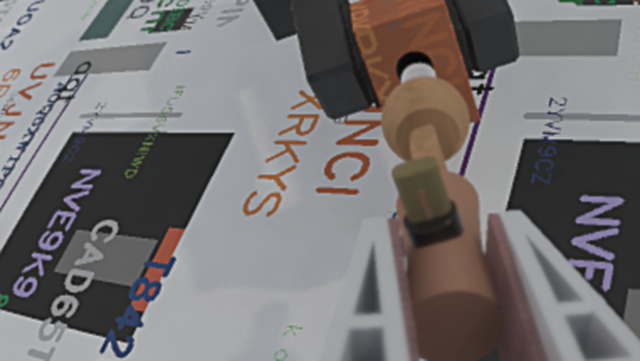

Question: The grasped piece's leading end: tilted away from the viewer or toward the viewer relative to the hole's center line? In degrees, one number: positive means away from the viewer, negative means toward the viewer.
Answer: -1

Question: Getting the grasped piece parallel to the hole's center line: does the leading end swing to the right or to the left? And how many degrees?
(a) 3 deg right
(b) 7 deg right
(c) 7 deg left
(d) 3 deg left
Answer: d

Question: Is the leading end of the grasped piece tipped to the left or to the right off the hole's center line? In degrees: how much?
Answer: 3 deg right

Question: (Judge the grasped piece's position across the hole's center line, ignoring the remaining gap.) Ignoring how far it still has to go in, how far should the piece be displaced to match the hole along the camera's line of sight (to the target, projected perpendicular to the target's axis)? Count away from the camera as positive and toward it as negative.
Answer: +2.2 mm

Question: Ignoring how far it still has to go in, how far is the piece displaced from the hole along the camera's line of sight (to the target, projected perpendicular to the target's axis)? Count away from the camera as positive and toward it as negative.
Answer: -2.2 mm
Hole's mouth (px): x=414, y=68
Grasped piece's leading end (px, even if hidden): x=418, y=75
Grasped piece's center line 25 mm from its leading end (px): x=426, y=127
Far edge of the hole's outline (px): x=419, y=85
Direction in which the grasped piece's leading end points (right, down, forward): [0.03, -0.53, 0.85]
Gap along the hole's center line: 9.8 mm
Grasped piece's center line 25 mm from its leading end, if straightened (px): x=432, y=124
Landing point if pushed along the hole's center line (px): x=413, y=59
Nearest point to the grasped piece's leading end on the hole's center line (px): x=419, y=84
